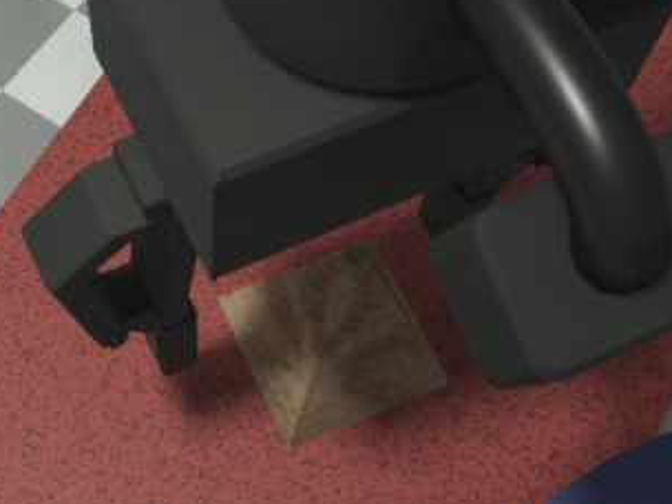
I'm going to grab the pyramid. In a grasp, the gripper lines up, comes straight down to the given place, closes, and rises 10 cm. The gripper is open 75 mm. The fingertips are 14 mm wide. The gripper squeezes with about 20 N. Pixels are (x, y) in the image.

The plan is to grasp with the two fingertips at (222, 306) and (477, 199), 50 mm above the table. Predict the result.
It's held firmly, and lifts cleanly.
